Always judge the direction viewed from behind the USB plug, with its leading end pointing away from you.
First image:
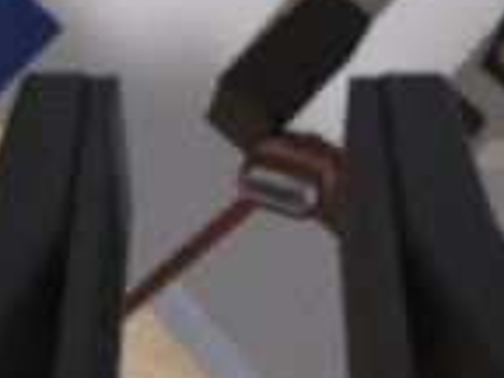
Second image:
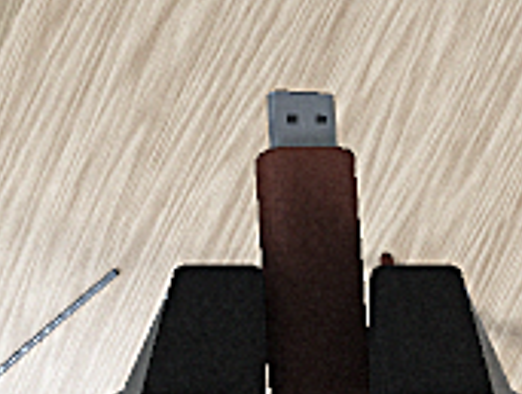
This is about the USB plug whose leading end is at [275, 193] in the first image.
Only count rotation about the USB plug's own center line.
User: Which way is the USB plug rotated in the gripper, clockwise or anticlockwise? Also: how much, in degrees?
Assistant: Clockwise, 23.7 degrees
